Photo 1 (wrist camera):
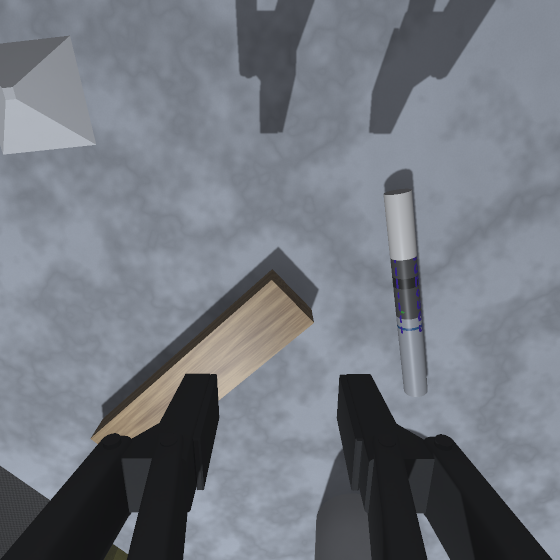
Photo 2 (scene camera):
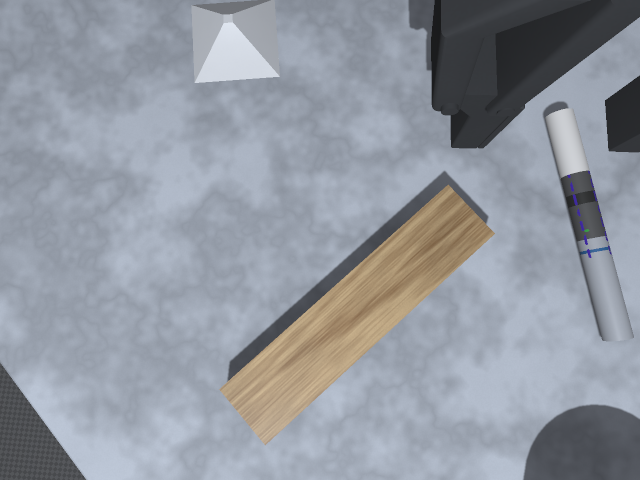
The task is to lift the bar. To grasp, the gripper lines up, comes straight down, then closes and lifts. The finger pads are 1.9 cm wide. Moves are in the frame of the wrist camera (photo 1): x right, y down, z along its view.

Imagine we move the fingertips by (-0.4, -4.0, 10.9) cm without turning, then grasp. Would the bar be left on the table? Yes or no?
Yes

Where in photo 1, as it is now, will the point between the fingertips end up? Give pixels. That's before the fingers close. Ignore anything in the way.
(272, 282)

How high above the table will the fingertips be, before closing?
1.0 cm

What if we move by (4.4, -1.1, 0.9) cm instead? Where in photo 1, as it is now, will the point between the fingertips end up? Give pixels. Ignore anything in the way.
(392, 360)

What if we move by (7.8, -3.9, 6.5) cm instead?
(428, 285)
